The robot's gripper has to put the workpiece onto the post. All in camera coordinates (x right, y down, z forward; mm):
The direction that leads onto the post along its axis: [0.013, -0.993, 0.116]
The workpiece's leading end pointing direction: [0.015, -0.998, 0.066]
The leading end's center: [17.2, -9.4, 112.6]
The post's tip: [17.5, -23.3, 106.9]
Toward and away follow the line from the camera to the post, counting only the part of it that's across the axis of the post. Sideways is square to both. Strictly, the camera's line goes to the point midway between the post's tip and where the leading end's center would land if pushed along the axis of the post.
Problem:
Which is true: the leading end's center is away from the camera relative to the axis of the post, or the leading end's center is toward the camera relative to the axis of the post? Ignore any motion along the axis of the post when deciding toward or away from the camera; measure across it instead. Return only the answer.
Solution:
away
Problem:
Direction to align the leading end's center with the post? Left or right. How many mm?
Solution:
right, 1.3 mm
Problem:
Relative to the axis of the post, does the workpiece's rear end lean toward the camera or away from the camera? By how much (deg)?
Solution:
away, 3°
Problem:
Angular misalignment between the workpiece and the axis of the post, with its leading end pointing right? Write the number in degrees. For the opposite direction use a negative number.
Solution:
1
